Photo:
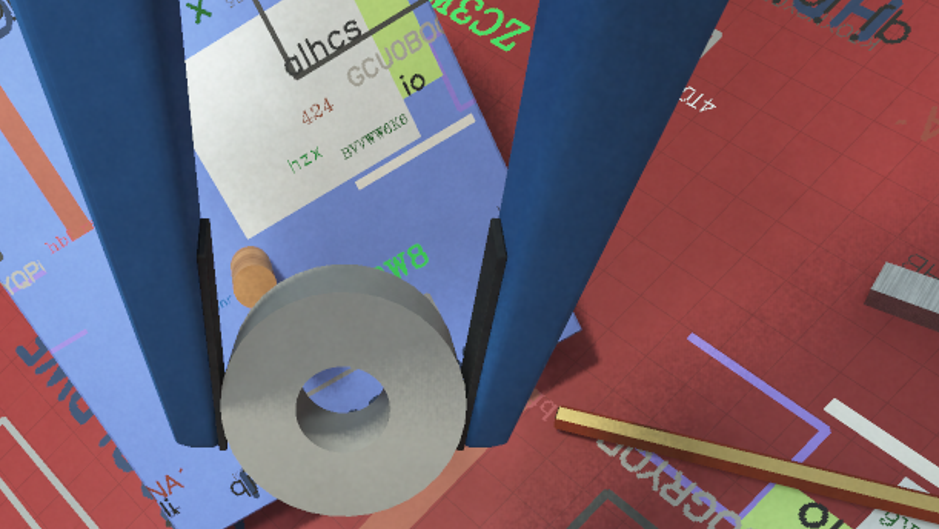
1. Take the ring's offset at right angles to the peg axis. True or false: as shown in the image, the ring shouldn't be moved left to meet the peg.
False
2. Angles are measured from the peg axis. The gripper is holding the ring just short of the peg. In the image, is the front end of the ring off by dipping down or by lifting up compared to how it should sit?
up
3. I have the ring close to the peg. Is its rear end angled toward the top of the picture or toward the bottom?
Bottom
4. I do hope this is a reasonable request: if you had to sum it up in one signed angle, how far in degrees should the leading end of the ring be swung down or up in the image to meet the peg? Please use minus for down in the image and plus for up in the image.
-4.3°
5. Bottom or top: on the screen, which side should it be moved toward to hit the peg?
top
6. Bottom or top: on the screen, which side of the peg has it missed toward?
bottom
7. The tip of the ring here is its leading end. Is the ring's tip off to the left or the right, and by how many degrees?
The right, 7.8°
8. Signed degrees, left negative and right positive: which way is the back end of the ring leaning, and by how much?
-7.8°
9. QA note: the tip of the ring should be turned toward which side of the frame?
Left
